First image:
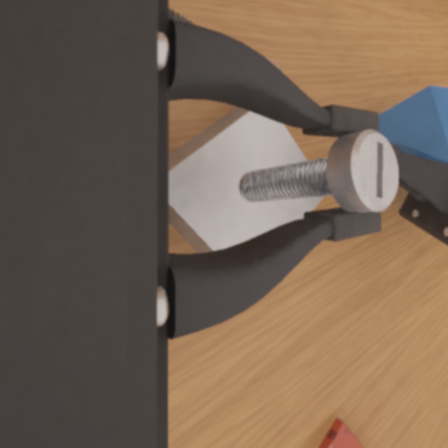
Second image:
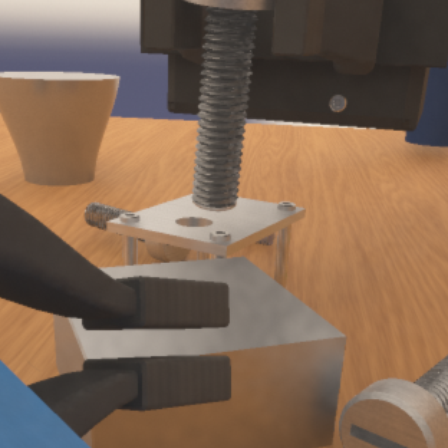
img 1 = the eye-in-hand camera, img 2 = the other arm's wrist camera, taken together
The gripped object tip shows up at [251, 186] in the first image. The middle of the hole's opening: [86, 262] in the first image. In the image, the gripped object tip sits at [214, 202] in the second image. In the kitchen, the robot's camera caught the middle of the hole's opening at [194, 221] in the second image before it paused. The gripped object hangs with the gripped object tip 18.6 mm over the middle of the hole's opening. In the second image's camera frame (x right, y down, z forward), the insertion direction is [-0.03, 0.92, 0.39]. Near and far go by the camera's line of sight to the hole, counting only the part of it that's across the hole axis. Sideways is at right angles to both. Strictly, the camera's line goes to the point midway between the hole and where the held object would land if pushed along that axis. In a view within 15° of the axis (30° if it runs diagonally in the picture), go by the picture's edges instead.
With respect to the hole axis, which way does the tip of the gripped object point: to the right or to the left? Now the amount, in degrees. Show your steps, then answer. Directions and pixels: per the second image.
Tip at [214, 202]
30 mm back along its center line: [225, 83]
If it were straight, that would be at [219, 79]
The difference has a component of 5.8 px to the right
At about 4.22 px/mm, that's 5.8 / 4.22 = 1.4 mm
Its rear end leans asin(1.4 / 30) = 3° that way, so its tip points to the left
Final answer: left, 3°
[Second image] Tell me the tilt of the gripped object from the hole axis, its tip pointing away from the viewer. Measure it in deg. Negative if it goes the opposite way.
10
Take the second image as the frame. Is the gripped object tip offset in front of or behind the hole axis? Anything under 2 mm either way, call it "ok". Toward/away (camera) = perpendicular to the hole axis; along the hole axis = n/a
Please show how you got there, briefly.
The second image: tip at [214, 202], hole at [194, 221]
The first image: tip at [251, 186], hole at [86, 262]
Let g be the gap along the axis, d the offset away from the second image's camera, and s the offset to the right in the second image
s ≈ 5.8 mm
In the second image it looks 5.1 mm out along the axis: 0.97 g + 0.26 d = 5.1
In the first image it looks 49.9 mm across the axis (right is positive): -0.97 d + 0.24 s = 49.9
Solving: g = 18.7 mm, d = -50.0 mm
Final answer: in front
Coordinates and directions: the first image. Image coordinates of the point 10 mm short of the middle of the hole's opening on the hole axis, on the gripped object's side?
[91, 268]
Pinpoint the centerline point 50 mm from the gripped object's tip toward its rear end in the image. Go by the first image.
[360, 172]
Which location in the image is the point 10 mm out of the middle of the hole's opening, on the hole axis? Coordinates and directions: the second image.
[194, 192]
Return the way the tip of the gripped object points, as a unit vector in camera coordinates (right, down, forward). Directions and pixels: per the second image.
[-0.07, 0.84, 0.54]
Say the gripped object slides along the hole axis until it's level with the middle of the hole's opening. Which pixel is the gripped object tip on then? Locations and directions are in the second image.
[211, 271]
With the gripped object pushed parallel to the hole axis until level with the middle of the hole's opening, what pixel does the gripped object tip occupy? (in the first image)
[229, 185]
